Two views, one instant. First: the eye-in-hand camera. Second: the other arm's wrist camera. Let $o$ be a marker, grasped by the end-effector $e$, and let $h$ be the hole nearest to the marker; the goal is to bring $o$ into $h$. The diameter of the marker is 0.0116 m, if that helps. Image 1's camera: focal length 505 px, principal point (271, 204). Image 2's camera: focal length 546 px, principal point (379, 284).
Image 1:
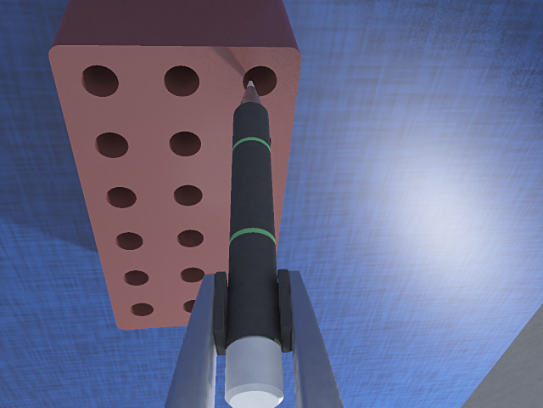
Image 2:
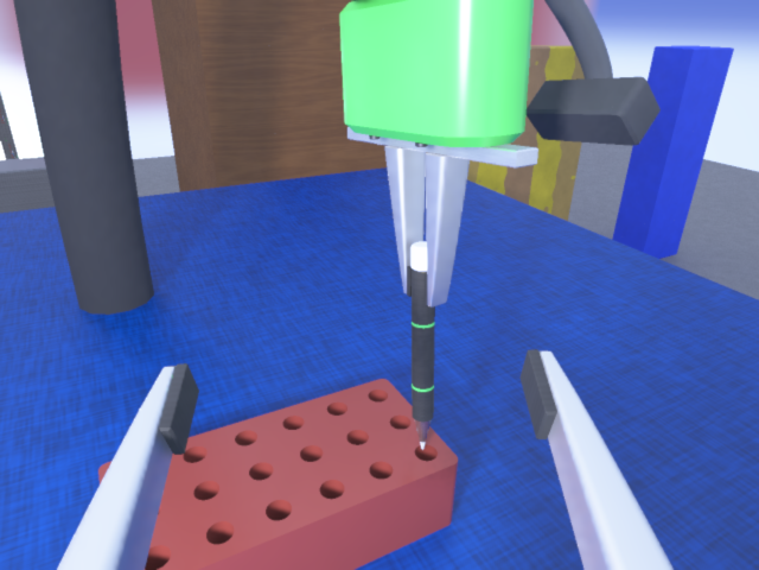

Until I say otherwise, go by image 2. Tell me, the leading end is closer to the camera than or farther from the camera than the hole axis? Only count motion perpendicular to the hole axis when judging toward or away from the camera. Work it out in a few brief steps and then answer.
Image 2: leading end at (422, 448), hole at (426, 452)
Image 1: leading end at (250, 81), hole at (259, 81)
Let g be the gap along the axis, d the offset away from image 2's camera, and s the offset to the right in image 2
s ≈ -2.0 mm
In image 2 it looks 2.0 mm out along the axis: 0.73 g + 0.68 d = 2.0
In image 1 it looks -0.5 mm out along the axis: 0.53 g - 0.64 d - 0.56 s = -0.5
Solving: g = 0.2 mm, d = 2.7 mm
So: Farther
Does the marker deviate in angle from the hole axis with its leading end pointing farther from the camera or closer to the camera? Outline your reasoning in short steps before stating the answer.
If it were straight, the marker would be seen about 47° from end-on
It's seen about 51° from end-on
Its back end leans 51 - 47 = 4° farther from the camera, so its leading end points closer to the camera
So: Closer
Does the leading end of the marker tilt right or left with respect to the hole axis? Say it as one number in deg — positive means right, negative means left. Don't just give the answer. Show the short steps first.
Leading end at (422, 448)
50 mm back along its center line: (422, 368)
If it were straight, that would be at (427, 373)
The difference has a component of 5.2 px left
At about 1.97 px/mm, that's 5.2 / 1.97 = 2.6 mm
Its back end leans asin(2.6 / 50) = 3° that way, so its leading end points right
So: 3
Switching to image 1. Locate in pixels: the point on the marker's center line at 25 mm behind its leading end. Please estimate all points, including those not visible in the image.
(251, 123)
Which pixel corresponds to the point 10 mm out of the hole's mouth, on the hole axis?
(263, 96)
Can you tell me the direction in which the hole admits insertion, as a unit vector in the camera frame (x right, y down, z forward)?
[-0.12, -0.70, 0.70]
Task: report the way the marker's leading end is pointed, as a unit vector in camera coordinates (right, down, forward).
[-0.04, -0.70, 0.71]
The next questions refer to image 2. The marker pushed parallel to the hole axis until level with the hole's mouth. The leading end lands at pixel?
(422, 448)
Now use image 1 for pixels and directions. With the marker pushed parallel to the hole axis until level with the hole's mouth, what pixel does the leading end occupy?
(250, 81)
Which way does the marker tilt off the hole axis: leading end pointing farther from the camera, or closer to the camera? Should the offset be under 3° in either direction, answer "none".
none
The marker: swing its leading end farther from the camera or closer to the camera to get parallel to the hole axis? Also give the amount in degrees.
1° closer
